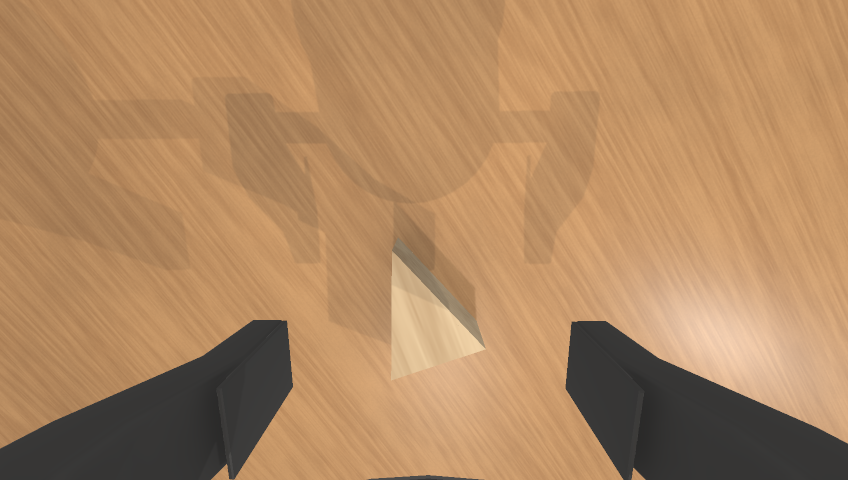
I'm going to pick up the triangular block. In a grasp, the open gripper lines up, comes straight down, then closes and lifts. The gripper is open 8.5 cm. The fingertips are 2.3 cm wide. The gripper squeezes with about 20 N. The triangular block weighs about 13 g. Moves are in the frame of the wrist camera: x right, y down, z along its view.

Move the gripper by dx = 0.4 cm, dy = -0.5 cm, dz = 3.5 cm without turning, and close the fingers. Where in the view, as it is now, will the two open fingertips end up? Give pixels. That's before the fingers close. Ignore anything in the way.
[333, 312] and [539, 313]

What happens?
It's held firmly, and lifts cleanly.
